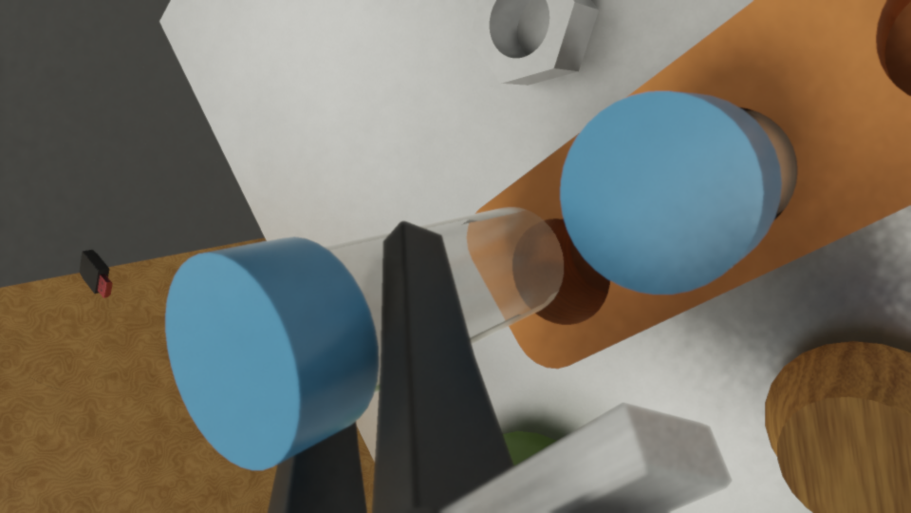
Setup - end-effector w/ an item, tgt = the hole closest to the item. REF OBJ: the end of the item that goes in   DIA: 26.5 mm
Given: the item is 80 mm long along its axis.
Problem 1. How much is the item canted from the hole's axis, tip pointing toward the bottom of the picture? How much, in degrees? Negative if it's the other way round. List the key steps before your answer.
Tip at (516, 260)
50 mm back along its center line: (372, 311)
If it were straight, that would be at (373, 312)
The difference has a component of 1.5 px toward the top of the picture
At about 5.56 px/mm, that's 1.5 / 5.56 = 0.3 mm
Its back end leans asin(0.3 / 50) = 0° that way
Answer: 0

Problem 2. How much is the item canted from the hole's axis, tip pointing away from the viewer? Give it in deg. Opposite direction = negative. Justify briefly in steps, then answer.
If it were straight, the item would be seen about 33° from end-on
It's seen about 33° from end-on
Its back end leans 33 - 33 = 0°
Answer: 0
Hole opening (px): (558, 272)
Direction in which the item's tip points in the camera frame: [0.59, -0.18, 0.78]
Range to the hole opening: 16.2 cm
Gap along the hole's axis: 13.8 mm
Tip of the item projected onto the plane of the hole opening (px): (543, 250)
